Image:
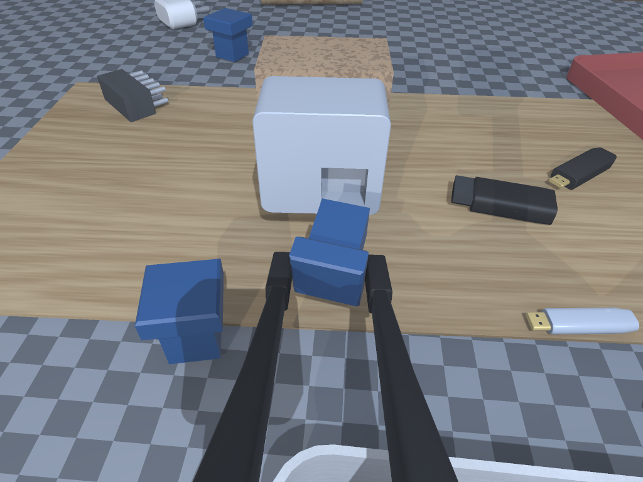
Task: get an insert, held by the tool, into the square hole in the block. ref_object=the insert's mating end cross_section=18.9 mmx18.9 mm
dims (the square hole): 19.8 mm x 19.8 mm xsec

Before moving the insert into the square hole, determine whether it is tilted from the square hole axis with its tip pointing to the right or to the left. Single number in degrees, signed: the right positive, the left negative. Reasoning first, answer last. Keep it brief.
Tip at (345, 217)
30 mm back along its center line: (326, 281)
If it were straight, that would be at (345, 273)
The difference has a component of 20.0 px to the left
At about 2.77 px/mm, that's 20.0 / 2.77 = 7.2 mm
Its rear end leans asin(7.2 / 30) = 14° that way, so its tip points to the right
Final answer: 14
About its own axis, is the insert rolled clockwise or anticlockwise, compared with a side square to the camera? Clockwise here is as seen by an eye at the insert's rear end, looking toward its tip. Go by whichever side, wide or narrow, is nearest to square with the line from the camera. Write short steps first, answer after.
Across its tip, its midline runs from (322, 213) to (368, 222)
Square to the camera, that would run from (322, 211) to (367, 224)
So it's rolled about 8° anticlockwise
Final answer: anticlockwise
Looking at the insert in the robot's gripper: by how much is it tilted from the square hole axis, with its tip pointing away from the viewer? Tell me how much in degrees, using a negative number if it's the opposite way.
-12
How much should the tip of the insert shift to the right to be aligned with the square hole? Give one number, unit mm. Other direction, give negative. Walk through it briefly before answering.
Tip at (345, 217), square hole at (343, 187)
Gap along the axis ≈ 20.2 mm
Pushed straight in, it lands at (344, 187)
Its miss has a component of 0.9 px to the right
Scale that way ≈ 2.3 px/mm
Offset = 0.9 / 2.3 = 0.4 mm
Final answer: -0.4
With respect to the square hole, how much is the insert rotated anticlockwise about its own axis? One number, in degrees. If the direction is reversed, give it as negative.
0
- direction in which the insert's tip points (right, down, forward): [0.26, -0.81, 0.53]
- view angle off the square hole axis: 37°
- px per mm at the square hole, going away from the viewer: 1.8
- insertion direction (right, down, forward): [0.03, -0.70, 0.72]
